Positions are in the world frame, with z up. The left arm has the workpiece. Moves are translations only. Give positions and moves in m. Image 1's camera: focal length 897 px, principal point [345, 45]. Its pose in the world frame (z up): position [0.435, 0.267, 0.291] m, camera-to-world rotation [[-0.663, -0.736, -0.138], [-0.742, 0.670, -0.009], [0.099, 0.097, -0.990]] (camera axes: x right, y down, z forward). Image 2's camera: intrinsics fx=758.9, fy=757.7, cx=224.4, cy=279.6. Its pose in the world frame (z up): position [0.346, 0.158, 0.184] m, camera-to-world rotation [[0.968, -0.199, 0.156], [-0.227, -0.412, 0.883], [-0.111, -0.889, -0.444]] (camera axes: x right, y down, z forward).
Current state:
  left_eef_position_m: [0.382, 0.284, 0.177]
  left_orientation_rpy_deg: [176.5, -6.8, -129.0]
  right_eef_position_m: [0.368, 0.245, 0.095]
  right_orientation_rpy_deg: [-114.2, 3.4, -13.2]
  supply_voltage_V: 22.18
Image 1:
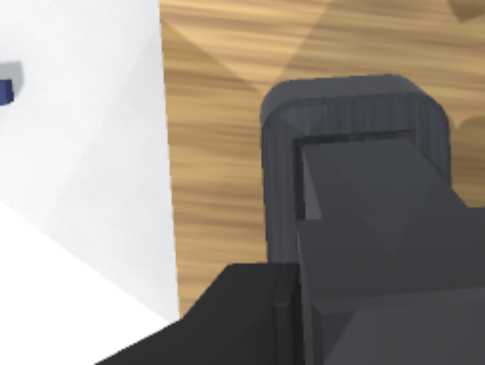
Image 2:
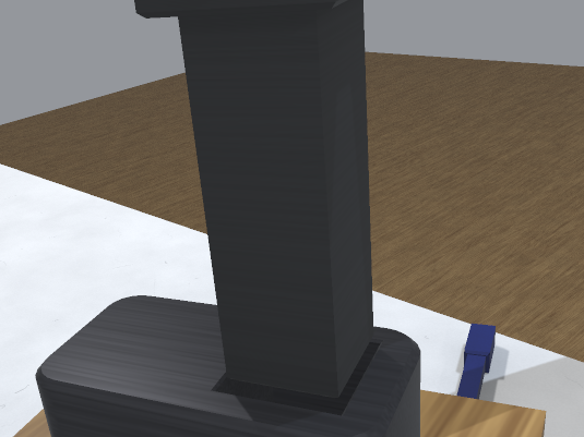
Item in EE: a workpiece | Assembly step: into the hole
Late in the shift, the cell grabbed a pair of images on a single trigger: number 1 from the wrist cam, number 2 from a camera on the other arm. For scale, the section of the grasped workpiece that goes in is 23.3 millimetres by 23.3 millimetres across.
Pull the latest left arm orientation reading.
[176.5, -6.8, -129.0]

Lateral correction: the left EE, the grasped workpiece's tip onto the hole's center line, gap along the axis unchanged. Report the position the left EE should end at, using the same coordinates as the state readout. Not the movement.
[0.381, 0.284, 0.177]
